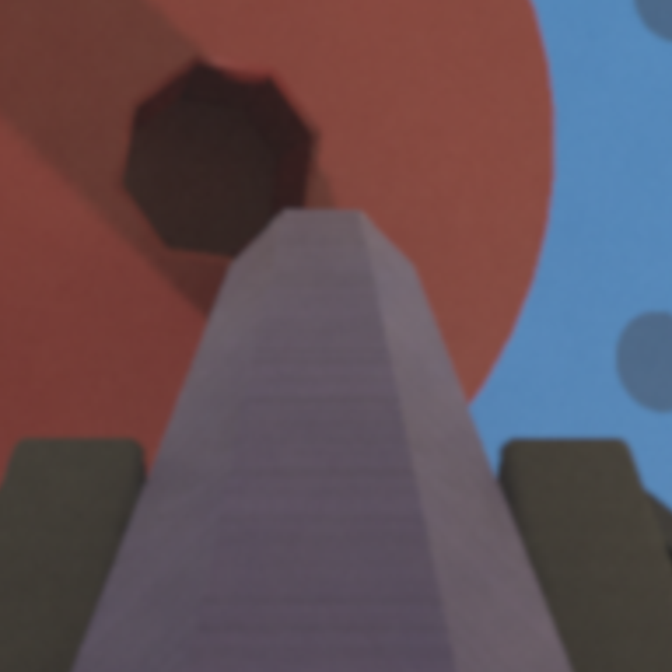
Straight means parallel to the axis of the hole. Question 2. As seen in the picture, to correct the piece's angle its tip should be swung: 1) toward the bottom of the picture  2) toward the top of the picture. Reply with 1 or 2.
1

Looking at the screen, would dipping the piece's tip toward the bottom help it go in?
Yes

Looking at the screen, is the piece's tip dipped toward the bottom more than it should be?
No

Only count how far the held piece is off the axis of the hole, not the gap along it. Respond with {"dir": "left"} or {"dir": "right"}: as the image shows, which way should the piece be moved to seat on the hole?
{"dir": "left"}

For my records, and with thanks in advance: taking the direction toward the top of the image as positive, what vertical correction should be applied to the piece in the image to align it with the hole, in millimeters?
+15 mm

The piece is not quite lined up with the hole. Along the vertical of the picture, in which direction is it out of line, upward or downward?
Downward

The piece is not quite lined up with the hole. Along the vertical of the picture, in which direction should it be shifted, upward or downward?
Upward

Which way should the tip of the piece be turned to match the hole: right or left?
Left
